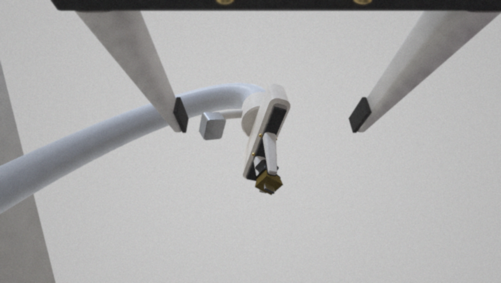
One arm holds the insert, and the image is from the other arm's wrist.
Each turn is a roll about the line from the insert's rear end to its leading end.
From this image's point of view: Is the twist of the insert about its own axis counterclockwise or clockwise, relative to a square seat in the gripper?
clockwise
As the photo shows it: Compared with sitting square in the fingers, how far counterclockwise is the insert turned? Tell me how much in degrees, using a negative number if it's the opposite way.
-19.6
